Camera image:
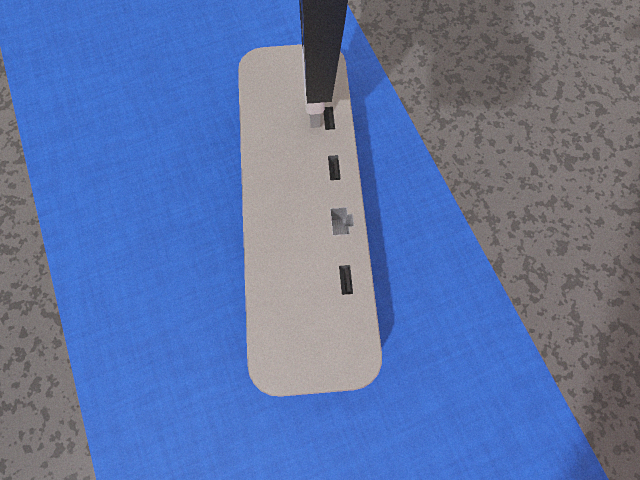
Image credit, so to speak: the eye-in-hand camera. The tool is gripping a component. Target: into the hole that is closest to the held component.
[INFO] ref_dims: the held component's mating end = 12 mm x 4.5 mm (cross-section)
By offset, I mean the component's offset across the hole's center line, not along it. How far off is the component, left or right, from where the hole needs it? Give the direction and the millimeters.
6.8 mm left

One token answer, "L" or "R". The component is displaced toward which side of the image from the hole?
L
